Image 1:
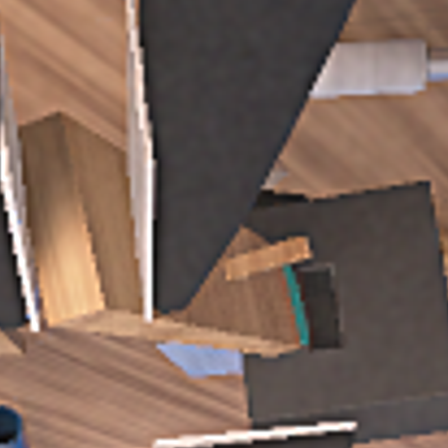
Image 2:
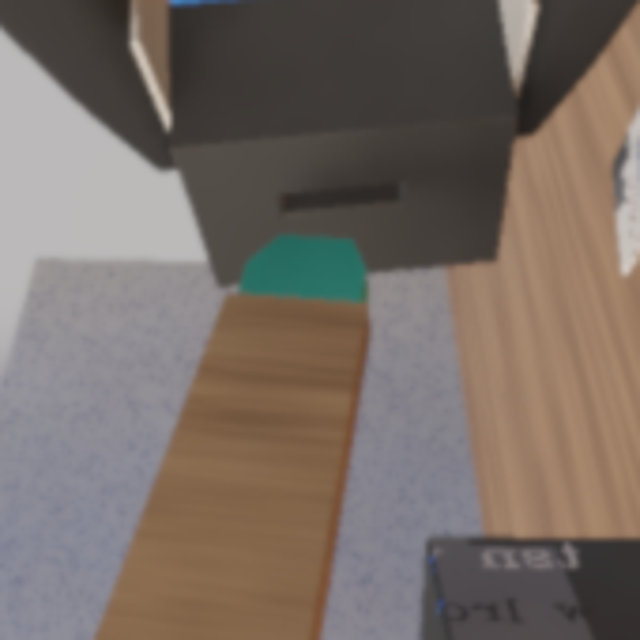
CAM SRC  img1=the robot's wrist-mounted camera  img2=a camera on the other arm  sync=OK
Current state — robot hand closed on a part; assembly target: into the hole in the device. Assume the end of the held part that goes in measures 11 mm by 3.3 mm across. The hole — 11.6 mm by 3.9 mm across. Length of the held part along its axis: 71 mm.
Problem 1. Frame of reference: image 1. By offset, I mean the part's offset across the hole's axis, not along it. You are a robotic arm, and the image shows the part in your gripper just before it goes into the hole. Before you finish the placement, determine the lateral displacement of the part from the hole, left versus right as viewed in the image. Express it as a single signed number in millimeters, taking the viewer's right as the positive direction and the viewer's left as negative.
-3.5 mm
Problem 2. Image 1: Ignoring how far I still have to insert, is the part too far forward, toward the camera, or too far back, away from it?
It's too far forward.
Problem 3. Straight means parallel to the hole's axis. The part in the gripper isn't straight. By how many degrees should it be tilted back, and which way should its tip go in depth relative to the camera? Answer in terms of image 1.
16°, tip toward the camera
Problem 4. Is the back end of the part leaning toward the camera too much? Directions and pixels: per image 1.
Yes
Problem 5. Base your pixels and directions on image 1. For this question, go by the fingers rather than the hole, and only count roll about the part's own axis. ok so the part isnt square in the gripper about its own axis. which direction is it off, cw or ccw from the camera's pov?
ccw
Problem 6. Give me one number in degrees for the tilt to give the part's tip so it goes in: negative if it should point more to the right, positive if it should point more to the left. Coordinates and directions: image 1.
+15°
